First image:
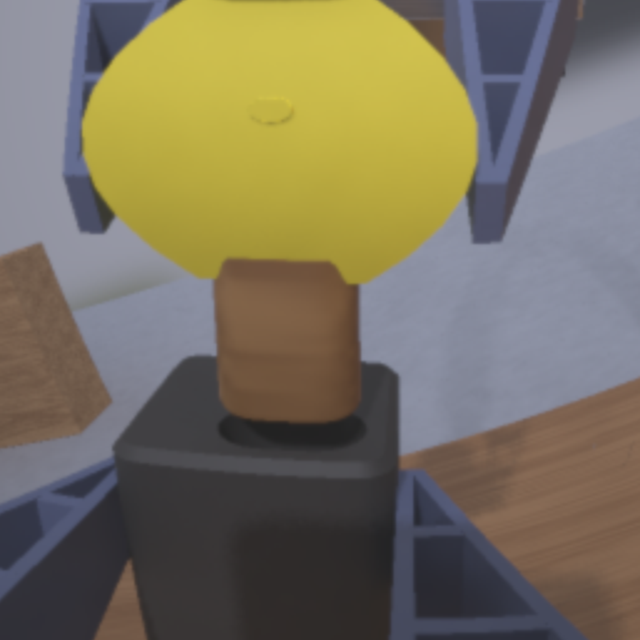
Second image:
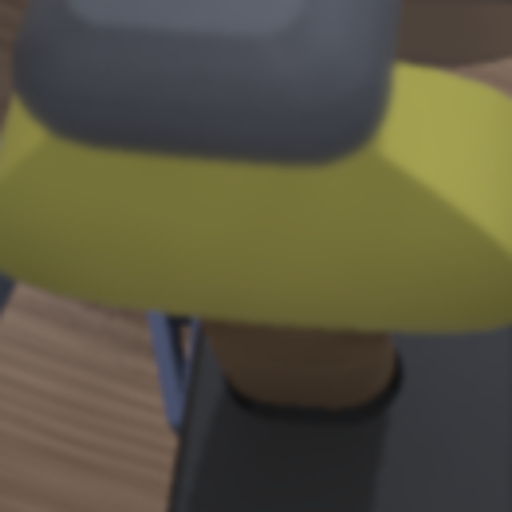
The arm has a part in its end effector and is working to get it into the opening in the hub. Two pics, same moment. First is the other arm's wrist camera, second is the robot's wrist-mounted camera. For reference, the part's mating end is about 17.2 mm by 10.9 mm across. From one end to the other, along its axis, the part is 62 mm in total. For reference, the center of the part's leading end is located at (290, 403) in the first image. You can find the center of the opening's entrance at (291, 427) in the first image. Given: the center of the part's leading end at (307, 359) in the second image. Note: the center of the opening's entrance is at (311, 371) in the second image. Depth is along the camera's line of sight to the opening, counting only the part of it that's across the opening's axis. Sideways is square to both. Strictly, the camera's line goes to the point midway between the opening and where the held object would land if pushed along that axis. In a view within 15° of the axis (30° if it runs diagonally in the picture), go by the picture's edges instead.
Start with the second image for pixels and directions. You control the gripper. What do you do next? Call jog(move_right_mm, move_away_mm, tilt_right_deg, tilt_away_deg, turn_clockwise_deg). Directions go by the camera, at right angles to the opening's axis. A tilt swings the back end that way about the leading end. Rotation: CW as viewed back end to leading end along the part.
jog(0.0, 0.0, 0, 0, 0)

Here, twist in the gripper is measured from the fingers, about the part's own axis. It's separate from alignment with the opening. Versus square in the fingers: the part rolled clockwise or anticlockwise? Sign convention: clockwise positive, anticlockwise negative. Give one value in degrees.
0.0
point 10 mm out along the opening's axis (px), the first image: (288, 354)
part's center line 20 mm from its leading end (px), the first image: (284, 246)
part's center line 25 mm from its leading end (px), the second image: (271, 248)
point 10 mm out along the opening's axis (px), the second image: (299, 334)
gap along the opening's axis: 3 mm
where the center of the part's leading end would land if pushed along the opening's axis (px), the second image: (311, 371)
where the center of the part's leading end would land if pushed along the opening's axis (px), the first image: (291, 427)
